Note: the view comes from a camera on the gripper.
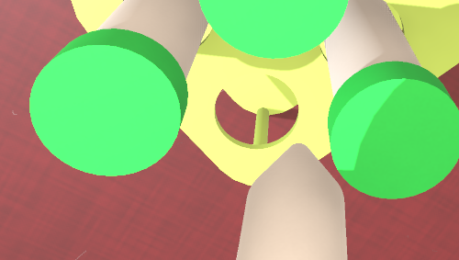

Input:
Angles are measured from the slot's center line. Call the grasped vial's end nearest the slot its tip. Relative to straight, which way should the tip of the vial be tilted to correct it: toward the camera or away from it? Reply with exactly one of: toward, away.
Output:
away
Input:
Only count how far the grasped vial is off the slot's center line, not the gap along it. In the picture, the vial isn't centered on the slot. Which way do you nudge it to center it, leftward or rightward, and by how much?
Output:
Leftward, 12 mm
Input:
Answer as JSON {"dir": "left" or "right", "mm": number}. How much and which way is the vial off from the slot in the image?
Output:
{"dir": "right", "mm": 12}
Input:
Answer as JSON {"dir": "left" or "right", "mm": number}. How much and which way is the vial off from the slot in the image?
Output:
{"dir": "right", "mm": 12}
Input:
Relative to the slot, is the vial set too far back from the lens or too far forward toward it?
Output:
Too far forward toward the lens, 3 mm.
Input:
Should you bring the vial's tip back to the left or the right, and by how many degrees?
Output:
The left, 2.7°
